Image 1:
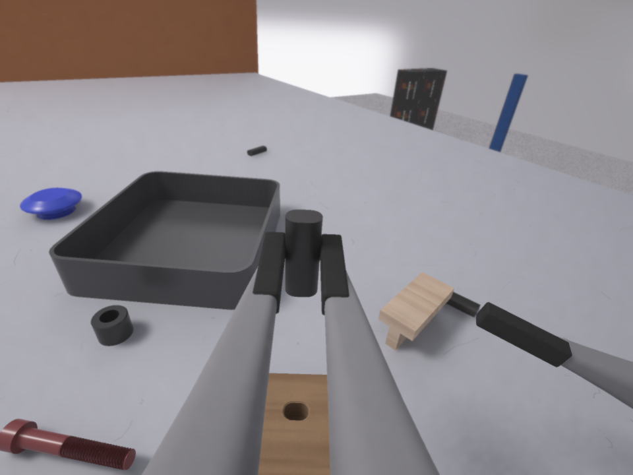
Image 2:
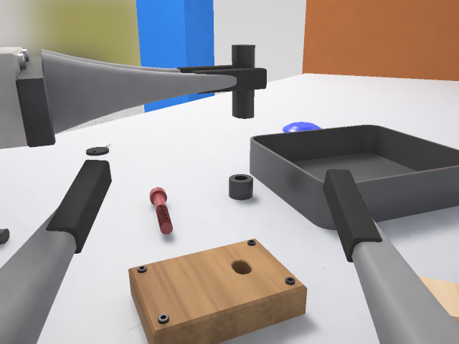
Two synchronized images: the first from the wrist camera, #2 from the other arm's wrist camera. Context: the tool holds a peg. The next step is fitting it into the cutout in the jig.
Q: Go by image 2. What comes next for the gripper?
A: It's lined up and straight, so guide it straight in.
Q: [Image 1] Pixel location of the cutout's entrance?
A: (296, 410)
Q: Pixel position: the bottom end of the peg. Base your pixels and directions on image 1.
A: (301, 289)
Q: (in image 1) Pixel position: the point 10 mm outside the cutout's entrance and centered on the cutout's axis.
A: (296, 397)
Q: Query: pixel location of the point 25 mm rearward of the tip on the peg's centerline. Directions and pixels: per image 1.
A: (303, 225)
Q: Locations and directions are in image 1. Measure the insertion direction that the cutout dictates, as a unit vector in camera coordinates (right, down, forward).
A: [-0.05, 0.83, 0.55]
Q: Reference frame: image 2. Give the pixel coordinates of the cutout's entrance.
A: (241, 266)
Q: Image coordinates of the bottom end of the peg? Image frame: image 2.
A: (243, 116)
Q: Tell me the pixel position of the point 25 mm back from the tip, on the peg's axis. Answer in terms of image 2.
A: (243, 53)
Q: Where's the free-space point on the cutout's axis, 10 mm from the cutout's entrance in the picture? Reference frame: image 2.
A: (241, 248)
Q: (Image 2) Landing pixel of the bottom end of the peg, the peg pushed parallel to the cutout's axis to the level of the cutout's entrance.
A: (241, 266)
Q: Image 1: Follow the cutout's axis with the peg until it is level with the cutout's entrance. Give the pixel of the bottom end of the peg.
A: (296, 410)
